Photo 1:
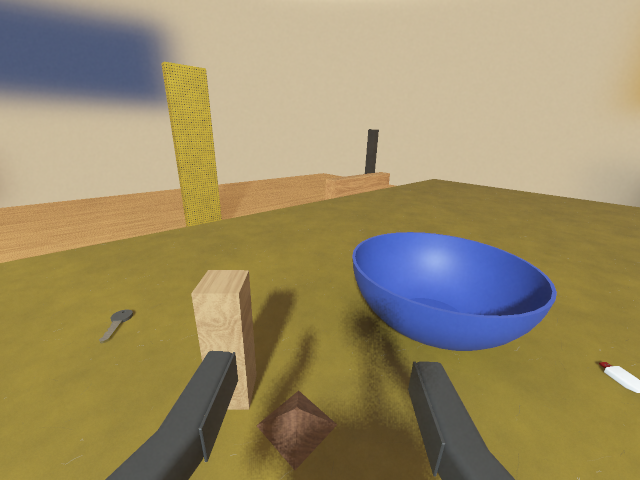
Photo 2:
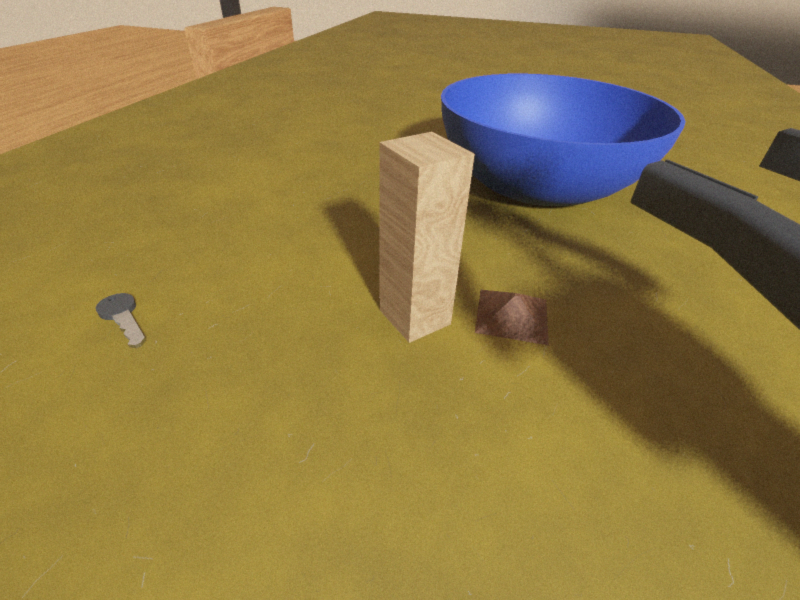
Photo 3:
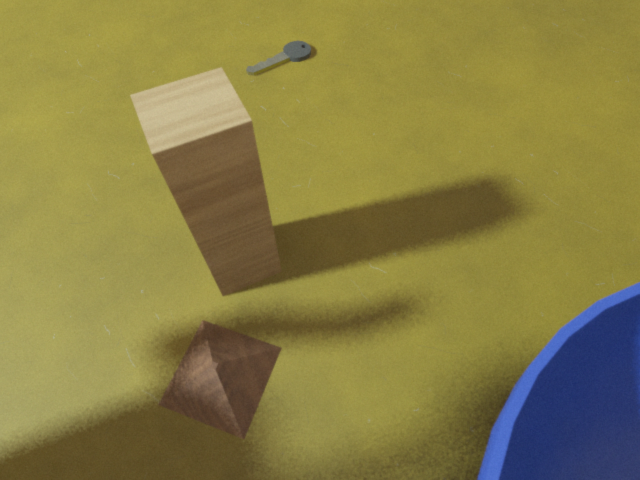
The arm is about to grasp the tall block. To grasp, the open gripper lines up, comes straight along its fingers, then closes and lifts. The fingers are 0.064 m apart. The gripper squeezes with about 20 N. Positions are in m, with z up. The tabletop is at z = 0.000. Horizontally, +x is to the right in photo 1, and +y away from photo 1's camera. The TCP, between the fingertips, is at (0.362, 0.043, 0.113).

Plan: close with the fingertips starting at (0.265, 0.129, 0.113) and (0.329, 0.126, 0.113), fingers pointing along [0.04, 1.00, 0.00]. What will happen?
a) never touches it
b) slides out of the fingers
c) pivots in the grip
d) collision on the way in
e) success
a

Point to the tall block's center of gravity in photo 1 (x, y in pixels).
(229, 341)
